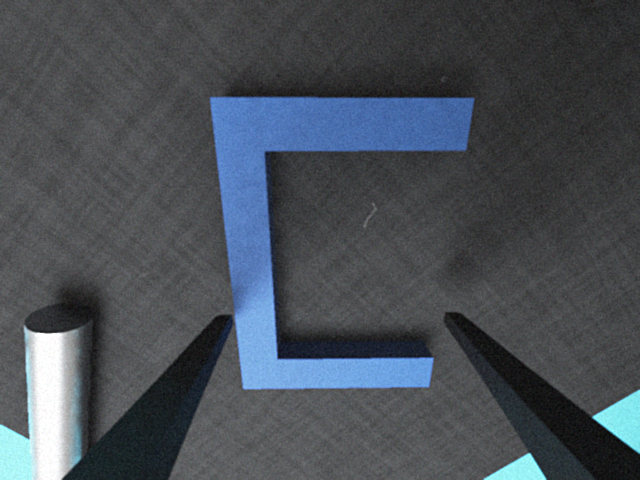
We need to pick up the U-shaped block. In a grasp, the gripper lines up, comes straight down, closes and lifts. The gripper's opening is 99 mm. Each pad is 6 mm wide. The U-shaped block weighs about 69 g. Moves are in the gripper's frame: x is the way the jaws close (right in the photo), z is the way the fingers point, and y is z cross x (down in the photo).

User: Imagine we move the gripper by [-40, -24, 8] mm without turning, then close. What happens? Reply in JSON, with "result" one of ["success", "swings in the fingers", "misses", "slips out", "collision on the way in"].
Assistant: {"result": "success"}

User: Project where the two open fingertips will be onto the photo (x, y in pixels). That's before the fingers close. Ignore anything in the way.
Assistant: [147, 264] and [359, 262]

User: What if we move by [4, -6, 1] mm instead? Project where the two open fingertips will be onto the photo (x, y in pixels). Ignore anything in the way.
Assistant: [241, 306] and [454, 304]

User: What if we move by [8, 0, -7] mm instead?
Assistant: [245, 327] and [468, 325]

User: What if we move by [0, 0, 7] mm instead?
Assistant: [237, 310] and [437, 308]
